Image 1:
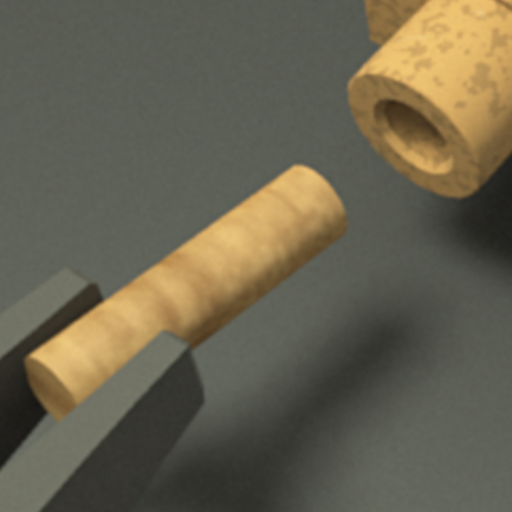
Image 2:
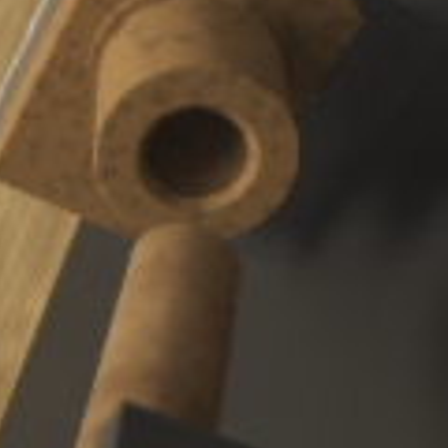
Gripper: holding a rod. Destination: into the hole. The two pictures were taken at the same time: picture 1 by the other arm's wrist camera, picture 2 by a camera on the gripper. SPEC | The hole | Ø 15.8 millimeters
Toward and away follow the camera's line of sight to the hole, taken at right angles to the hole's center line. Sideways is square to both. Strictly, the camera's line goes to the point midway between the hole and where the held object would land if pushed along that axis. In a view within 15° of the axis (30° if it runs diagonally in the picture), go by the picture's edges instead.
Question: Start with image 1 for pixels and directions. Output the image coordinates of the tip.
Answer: [317, 201]
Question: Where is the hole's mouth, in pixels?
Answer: [412, 136]
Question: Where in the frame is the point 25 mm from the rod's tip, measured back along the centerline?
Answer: [212, 279]
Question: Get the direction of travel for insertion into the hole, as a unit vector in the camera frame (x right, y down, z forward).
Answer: [0.56, -0.62, 0.55]
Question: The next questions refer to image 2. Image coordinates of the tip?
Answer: [186, 269]
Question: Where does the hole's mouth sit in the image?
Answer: [197, 159]
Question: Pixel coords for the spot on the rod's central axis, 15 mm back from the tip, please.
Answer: [170, 340]
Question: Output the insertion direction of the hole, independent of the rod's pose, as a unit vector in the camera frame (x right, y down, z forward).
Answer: [-0.01, -0.62, 0.79]
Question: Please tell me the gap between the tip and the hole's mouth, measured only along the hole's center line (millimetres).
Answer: 21.6
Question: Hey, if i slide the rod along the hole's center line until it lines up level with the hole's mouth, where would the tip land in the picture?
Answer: [181, 186]
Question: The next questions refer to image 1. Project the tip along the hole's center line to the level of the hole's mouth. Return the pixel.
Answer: [390, 124]
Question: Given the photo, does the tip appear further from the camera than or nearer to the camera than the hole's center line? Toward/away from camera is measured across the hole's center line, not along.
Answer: further
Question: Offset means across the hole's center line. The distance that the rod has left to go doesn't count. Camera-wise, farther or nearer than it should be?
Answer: Farther
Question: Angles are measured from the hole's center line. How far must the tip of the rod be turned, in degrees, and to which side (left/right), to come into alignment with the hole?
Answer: 9.1 degrees, left
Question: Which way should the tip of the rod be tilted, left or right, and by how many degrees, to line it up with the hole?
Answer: Left, 9.1 degrees
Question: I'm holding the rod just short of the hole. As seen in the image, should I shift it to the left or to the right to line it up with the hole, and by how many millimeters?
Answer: To the right, 4.6 mm
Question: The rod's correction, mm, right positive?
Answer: 4.6 mm
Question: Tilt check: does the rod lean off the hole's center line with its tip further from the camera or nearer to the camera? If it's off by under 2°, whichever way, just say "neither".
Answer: further
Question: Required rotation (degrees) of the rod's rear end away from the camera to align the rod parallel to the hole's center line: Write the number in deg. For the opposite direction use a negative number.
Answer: 3.9
